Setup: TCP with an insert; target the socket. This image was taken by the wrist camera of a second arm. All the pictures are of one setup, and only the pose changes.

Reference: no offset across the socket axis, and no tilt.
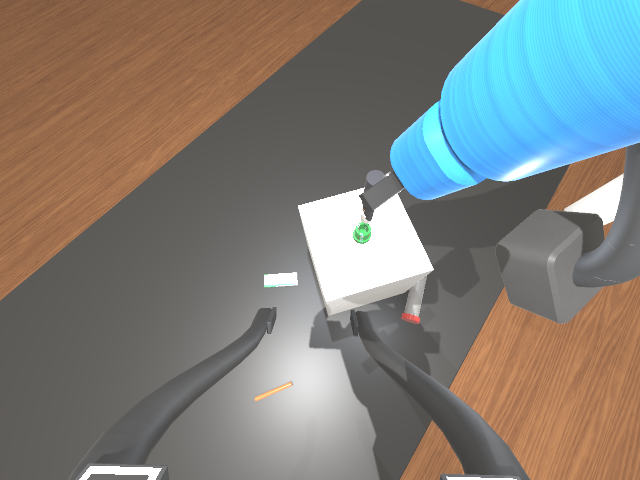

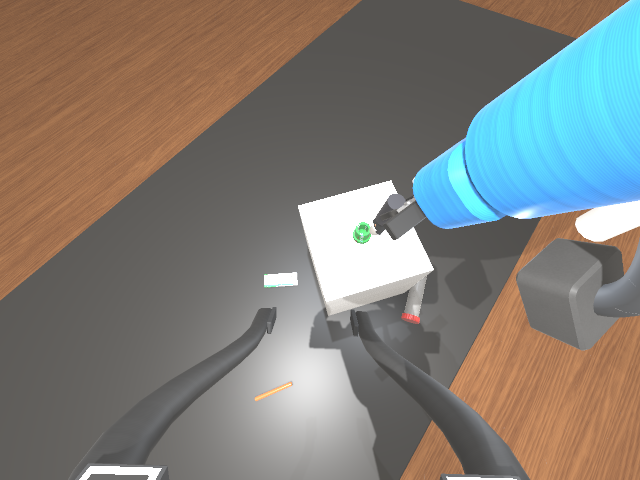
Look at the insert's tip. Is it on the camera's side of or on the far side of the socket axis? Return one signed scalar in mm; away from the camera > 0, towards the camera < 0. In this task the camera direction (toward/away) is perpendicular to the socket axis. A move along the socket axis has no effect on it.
-4
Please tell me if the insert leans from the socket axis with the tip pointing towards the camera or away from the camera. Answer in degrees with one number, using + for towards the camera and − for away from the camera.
-3
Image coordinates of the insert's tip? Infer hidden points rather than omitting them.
(373, 231)
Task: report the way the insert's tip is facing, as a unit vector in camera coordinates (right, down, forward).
[-0.06, 0.31, 0.95]
